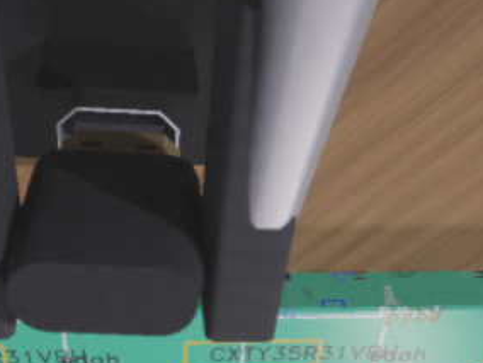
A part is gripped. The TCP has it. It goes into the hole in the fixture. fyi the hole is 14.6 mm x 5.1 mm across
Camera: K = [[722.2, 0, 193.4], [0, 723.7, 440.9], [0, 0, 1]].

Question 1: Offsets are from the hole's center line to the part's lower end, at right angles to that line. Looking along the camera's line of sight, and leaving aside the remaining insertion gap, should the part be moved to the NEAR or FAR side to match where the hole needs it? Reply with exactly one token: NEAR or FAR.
FAR
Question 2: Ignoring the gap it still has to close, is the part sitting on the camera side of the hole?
Yes
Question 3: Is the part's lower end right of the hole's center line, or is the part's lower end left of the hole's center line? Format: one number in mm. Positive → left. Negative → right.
0
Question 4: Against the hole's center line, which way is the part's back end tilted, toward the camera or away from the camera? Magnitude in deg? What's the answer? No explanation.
3 degrees toward
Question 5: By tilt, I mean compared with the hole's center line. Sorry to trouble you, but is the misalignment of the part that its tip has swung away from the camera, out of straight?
Yes
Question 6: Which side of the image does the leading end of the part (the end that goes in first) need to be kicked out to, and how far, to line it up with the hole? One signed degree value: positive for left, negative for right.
2°
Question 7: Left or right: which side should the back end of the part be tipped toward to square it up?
Right
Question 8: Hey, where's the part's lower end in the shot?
(121, 149)
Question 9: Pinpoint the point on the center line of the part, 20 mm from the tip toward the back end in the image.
(110, 235)
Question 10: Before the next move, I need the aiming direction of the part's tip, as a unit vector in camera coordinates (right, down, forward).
[-0.02, -0.71, 0.70]
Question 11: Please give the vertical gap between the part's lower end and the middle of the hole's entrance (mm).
7
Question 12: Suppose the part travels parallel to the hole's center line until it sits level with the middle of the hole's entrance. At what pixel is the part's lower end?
(121, 122)
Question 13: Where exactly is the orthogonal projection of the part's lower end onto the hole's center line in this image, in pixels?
(117, 159)
